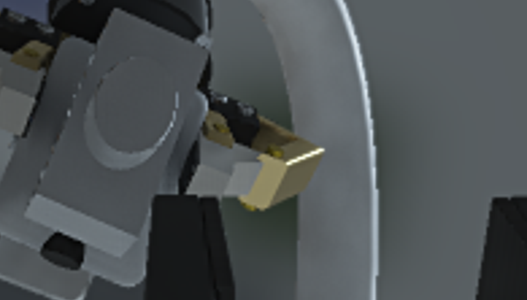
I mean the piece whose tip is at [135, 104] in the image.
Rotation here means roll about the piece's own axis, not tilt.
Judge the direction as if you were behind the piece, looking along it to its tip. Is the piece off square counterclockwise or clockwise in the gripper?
counterclockwise
